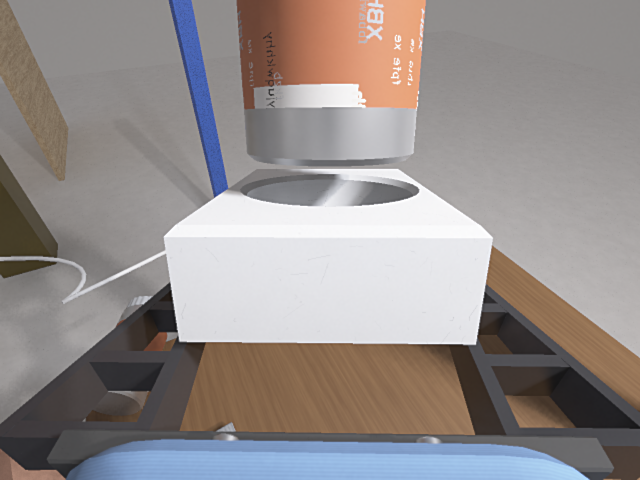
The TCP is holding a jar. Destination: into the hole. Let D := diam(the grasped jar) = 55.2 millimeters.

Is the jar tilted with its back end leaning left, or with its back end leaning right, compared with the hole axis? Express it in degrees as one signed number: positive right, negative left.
0

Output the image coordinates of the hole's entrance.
[329, 186]

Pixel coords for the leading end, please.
[329, 157]

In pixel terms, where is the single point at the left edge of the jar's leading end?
[255, 157]

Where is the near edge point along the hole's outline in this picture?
[329, 205]

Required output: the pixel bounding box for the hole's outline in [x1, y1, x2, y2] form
[246, 174, 413, 204]

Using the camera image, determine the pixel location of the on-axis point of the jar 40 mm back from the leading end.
[330, 23]

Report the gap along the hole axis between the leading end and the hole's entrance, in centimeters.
1.00 cm

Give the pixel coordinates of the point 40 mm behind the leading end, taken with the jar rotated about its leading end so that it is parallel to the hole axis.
[330, 23]

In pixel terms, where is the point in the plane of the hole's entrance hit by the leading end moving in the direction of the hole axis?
[329, 186]
